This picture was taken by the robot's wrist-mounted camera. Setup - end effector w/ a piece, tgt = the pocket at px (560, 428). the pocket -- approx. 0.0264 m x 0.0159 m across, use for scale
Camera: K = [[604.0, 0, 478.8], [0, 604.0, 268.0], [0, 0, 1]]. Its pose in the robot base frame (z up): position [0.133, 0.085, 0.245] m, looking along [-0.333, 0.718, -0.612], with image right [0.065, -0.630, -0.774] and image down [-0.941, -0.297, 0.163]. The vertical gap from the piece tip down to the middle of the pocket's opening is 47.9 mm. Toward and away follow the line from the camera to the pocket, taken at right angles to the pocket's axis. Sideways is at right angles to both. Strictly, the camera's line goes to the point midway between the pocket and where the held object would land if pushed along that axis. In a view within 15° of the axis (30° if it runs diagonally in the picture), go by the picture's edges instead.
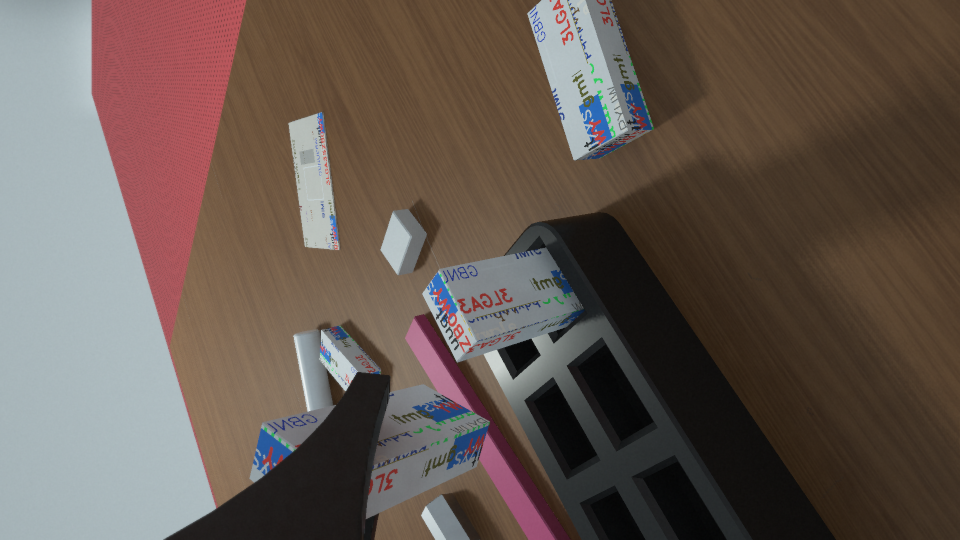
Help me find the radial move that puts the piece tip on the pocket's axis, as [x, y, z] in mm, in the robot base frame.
[-19.9, 0.2, 0.0]

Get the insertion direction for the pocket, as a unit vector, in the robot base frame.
[0.00, 0.00, -1.00]

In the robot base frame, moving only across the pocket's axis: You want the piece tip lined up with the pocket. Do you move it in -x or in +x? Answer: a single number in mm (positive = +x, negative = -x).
-19.9

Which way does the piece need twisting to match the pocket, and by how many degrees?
Clockwise, 36°

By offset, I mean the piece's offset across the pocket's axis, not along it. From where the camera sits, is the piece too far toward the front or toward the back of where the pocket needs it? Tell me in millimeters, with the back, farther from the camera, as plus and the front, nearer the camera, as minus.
-13.8 mm

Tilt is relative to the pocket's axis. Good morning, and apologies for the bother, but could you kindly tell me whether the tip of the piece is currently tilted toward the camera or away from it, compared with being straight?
Away

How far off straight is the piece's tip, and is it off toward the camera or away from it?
20°, away from the camera

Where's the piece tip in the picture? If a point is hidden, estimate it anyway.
[449, 424]

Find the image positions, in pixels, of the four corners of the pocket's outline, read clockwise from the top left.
[529, 403], [552, 384], [593, 456], [567, 472]

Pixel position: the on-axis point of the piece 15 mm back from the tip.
[415, 435]

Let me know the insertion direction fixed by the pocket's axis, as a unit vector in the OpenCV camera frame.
[0.77, -0.16, 0.61]

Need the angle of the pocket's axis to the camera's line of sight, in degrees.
50°

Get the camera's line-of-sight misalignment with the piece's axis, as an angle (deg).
39°

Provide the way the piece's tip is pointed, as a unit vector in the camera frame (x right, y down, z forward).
[0.56, 0.01, 0.83]

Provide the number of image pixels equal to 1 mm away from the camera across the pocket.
1.9

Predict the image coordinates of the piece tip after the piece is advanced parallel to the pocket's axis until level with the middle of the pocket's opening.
[567, 377]

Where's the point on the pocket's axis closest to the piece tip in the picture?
[446, 482]
